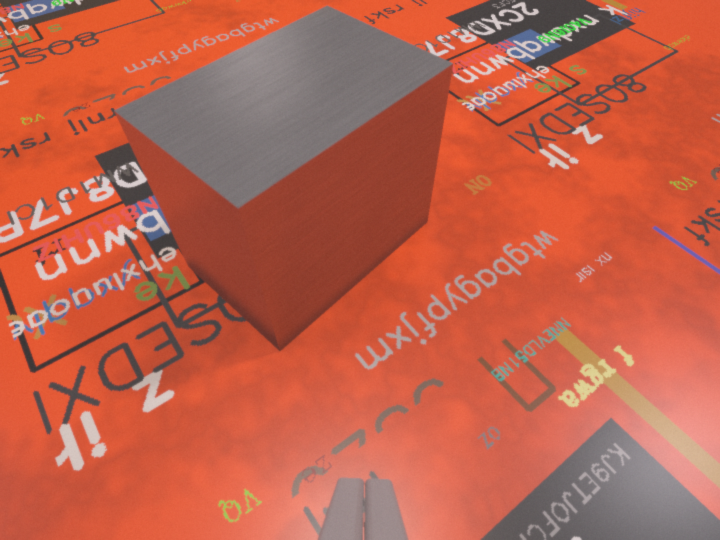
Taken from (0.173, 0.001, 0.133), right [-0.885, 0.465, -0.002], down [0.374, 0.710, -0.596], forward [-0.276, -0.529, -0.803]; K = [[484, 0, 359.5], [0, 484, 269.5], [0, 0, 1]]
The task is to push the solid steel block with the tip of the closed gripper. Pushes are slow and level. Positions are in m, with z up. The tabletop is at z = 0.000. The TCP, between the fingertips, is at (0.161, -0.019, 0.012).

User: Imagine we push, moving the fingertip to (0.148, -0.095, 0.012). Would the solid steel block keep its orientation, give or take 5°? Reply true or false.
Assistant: false
